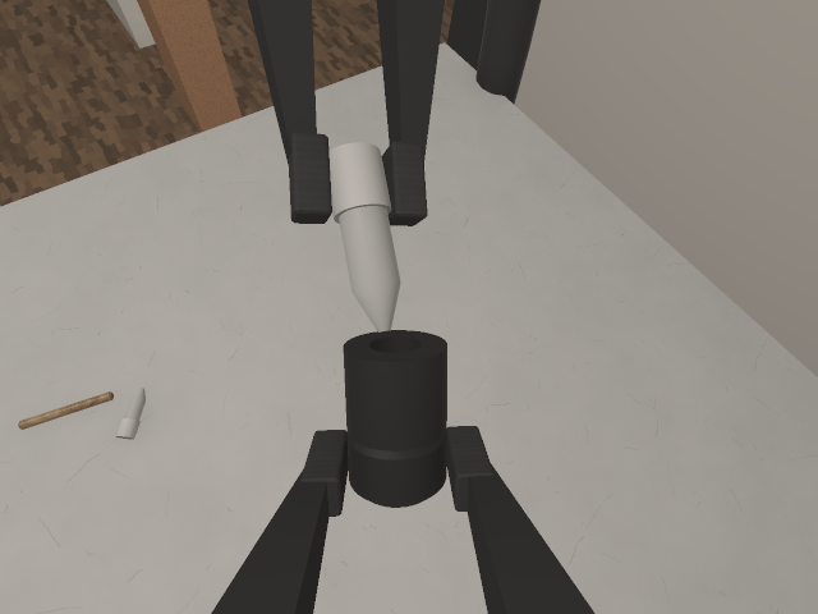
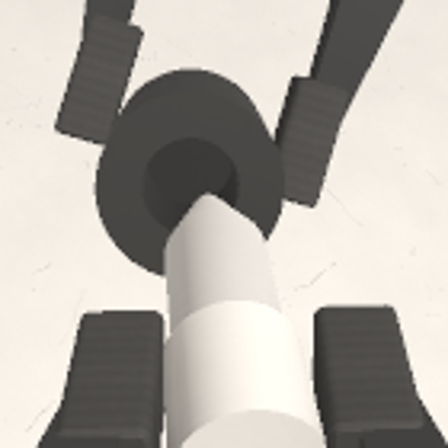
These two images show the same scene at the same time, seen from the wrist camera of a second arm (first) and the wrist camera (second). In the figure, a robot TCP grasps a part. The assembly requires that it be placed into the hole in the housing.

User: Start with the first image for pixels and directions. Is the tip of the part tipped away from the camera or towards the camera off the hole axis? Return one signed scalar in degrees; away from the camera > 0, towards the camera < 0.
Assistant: -18
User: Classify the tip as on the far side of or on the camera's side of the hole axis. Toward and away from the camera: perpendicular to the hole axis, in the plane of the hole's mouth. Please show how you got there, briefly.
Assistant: Tip at [384, 331], hole at [395, 344]
Gap along the axis ≈ 2.4 mm
Pushed straight in, it lands at [384, 343]
Its miss has a component of 1.4 px away from the camera
Scale that way ≈ 1.49 px/mm
Offset = 1.4 / 1.49 = 0.9 mm
=> far side
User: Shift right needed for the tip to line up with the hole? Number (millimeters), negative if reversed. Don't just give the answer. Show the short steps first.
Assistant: Tip at [384, 331], hole at [395, 344]
Gap along the axis ≈ 2.4 mm
Pushed straight in, it lands at [384, 343]
Its miss has a component of 10.7 px left
Scale that way ≈ 4.95 px/mm
Offset = 10.7 / 4.95 = 2.2 mm
=> +2.2
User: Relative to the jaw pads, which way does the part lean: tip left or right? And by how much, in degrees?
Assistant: right, 6 degrees
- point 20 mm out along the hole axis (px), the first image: [393, 244]
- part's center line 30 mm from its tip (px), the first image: [358, 190]
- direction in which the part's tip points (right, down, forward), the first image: [0.19, 0.98, -0.11]
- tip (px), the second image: [207, 204]
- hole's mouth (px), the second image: [190, 186]
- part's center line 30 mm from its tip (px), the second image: [239, 403]
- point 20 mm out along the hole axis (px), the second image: [191, 229]
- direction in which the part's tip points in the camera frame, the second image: [-0.13, -0.38, 0.92]
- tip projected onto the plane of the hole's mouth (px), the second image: [207, 199]
